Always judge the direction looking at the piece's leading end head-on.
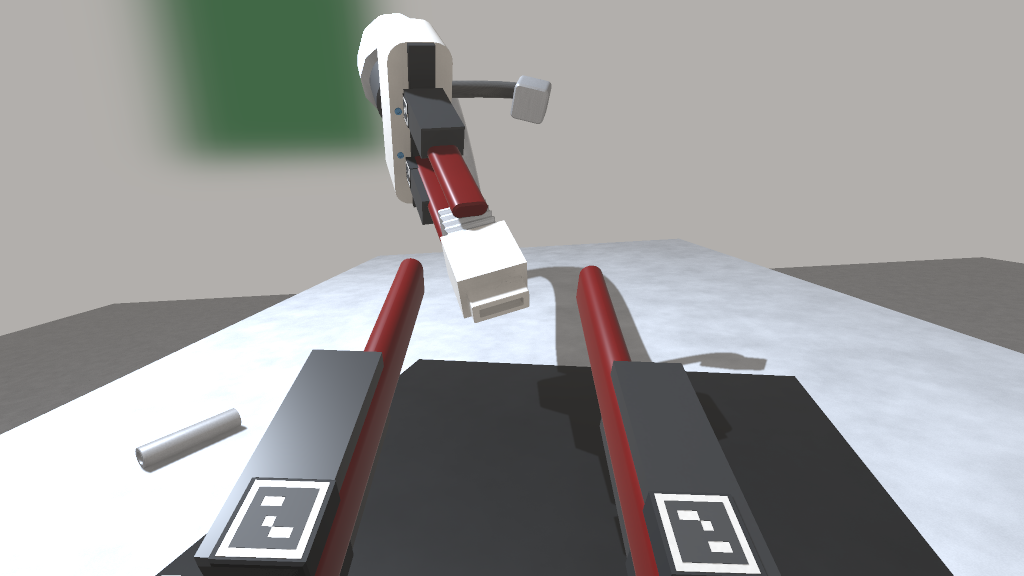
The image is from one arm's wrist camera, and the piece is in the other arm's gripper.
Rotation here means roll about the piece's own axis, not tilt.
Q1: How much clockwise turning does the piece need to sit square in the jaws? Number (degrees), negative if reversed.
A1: 10
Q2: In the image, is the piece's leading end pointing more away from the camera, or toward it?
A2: toward
